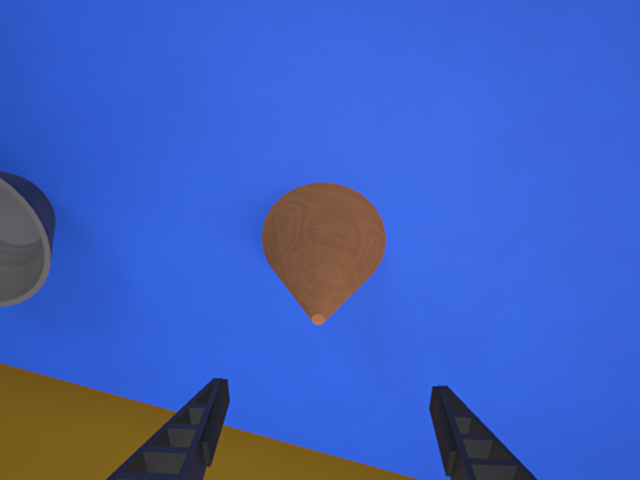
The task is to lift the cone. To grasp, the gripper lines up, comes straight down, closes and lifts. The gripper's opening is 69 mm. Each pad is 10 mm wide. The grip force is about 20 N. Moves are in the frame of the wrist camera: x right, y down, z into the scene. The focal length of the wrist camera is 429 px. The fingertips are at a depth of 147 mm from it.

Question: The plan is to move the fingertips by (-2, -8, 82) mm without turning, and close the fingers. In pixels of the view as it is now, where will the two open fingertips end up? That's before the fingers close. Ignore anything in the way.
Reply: (257, 321) and (386, 325)

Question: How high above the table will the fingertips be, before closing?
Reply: 68 mm

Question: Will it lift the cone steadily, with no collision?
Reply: No

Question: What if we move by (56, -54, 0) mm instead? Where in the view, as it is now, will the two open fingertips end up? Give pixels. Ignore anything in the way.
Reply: (392, 232) and (595, 237)

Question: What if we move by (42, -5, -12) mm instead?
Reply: (353, 386) and (574, 394)

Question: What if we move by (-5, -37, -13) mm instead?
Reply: (205, 287) and (425, 293)

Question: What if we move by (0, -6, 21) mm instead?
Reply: (240, 356) and (416, 362)

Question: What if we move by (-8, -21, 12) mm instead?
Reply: (214, 321) and (400, 327)

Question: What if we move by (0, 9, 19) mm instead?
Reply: (239, 395) and (417, 401)

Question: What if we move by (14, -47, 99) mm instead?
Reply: (290, 248) and (410, 251)

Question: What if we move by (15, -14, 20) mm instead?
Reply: (277, 337) and (454, 342)
